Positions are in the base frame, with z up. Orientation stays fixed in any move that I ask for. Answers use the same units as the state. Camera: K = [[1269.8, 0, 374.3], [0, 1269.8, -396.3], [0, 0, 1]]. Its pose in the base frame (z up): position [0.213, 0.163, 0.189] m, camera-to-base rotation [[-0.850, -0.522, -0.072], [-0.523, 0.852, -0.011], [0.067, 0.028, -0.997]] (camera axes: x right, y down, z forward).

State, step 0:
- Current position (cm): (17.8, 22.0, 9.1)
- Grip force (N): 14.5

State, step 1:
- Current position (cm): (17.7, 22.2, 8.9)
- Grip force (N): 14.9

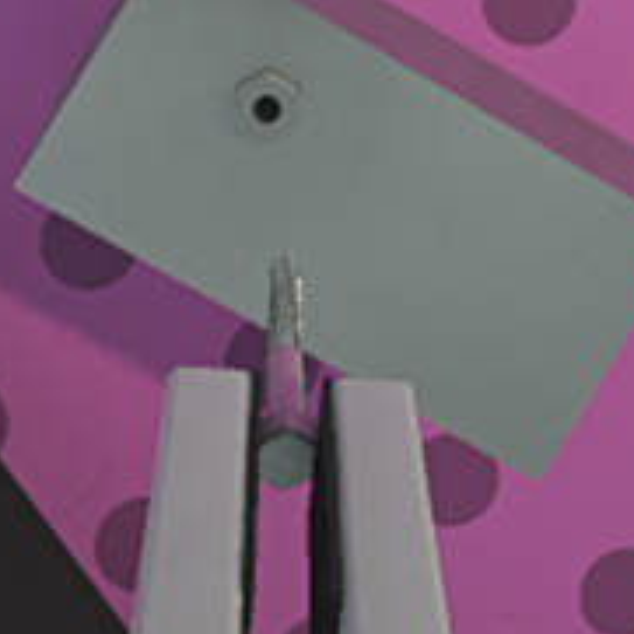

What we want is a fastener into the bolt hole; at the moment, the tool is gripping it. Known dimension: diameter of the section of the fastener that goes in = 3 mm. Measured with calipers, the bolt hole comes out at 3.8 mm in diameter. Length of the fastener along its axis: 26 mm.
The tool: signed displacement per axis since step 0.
(-0.1, 0.2, -0.2)
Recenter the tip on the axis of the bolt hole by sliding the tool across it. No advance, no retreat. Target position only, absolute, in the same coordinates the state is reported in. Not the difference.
(17.8, 22.5, 8.9)
